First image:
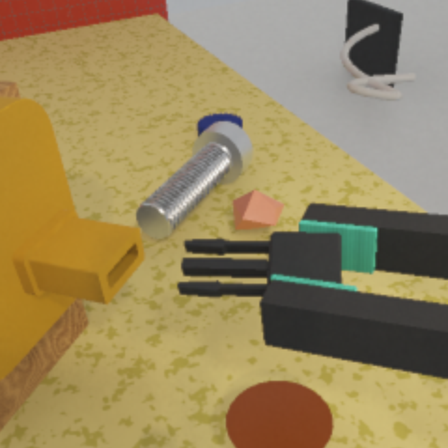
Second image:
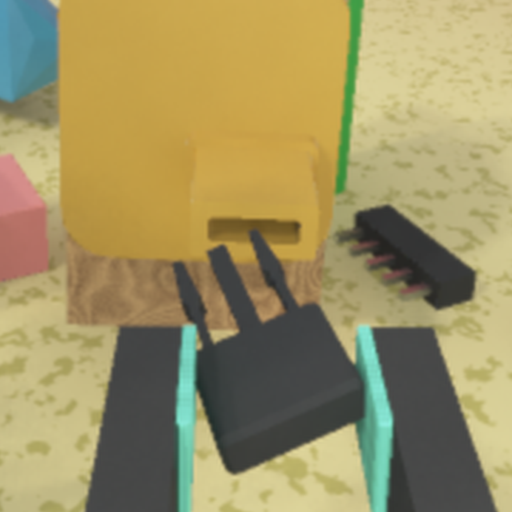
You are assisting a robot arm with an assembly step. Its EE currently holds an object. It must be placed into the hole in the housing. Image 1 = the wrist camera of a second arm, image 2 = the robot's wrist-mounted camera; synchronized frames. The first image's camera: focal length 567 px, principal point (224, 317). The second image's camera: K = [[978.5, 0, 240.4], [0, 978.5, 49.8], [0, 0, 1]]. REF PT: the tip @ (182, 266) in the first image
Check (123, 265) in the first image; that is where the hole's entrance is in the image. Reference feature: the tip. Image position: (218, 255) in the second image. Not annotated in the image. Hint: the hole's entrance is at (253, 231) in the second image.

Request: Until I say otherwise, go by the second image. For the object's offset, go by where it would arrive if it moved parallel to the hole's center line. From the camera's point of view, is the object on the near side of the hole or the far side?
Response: The near side.
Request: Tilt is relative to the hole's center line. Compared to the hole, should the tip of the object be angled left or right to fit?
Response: Right.
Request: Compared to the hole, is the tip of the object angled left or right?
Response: Left.
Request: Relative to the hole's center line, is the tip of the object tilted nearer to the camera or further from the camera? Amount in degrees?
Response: 1 deg nearer
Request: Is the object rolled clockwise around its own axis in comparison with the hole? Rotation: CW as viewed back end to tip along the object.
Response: no
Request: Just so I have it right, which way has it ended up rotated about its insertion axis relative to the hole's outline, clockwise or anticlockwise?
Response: Anticlockwise
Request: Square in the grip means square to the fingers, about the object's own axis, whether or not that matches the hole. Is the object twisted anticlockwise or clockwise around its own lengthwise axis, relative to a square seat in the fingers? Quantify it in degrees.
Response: 17 deg anticlockwise
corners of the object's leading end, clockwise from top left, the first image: (184, 239), (187, 248), (180, 295), (177, 286)
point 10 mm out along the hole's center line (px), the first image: (151, 270)
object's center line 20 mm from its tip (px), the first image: (253, 268)
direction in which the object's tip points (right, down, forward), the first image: [-0.99, -0.03, 0.13]
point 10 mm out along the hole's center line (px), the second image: (254, 258)
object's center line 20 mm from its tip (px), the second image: (249, 324)
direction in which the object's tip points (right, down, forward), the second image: [-0.26, -0.35, 0.90]
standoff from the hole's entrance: 25 mm
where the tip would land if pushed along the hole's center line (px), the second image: (219, 186)
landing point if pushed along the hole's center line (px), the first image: (104, 252)
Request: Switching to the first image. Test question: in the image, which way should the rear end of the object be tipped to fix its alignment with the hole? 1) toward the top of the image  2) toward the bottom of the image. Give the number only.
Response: 2
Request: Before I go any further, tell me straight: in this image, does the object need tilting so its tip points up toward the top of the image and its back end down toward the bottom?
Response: Yes
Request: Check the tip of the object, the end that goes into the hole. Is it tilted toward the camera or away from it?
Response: Toward the camera
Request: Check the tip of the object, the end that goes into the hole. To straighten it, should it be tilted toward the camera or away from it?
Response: Away from it
